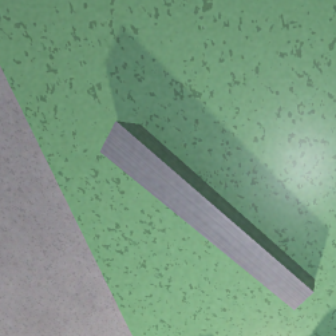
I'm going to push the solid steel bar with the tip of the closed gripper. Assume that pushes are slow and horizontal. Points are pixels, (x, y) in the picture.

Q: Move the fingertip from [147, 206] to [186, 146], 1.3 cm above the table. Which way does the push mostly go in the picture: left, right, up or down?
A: up

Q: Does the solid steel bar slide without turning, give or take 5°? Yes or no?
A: No
